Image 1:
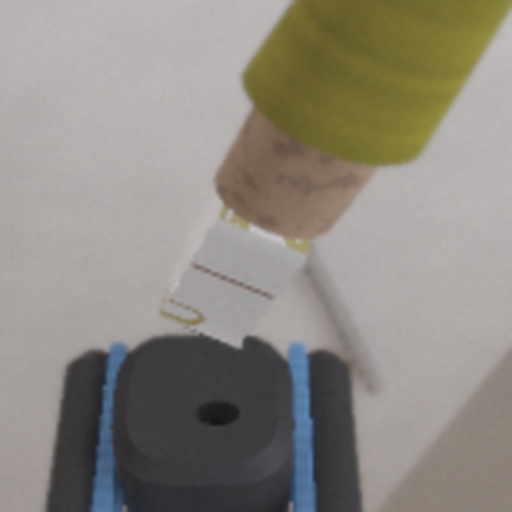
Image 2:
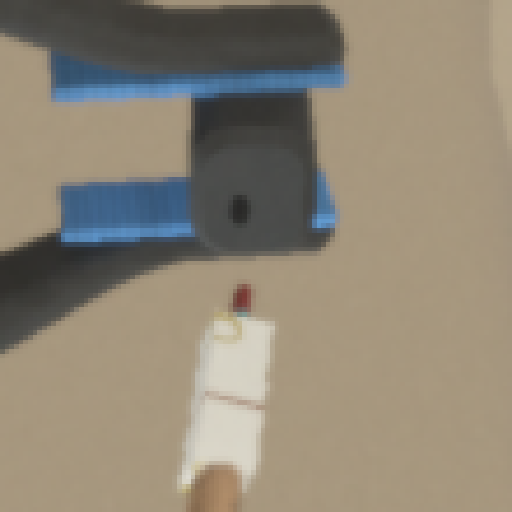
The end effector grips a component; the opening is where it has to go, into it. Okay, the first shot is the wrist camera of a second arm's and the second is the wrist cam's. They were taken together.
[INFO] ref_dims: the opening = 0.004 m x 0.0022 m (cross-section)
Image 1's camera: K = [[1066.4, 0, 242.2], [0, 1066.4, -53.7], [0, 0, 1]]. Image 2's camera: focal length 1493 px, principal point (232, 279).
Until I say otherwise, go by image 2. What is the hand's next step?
Tilt the component's tail end 7.7 degrees to the right and 15.4 degrees nearer to the camera, pivoting on its tip. Turn it 15.4 degrees anticlockwise, as seen from its tail end. Move the component 1.5 mm further from the camera. Then guide it straight in.
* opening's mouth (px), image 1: (217, 413)
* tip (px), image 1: (194, 320)
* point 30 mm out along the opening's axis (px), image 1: (210, 226)
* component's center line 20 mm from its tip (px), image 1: (267, 209)
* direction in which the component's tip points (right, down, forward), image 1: [-0.27, 0.62, 0.74]
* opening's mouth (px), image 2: (240, 210)
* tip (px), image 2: (242, 294)
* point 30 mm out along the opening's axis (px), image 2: (245, 395)
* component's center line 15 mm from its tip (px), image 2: (224, 423)
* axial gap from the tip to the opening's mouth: 16.7 mm
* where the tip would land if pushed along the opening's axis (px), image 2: (239, 198)
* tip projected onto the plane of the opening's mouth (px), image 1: (200, 413)
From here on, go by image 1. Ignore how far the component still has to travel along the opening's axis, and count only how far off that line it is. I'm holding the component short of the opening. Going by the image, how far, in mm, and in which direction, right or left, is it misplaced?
1.5 mm, left
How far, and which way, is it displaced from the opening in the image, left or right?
1.5 mm left
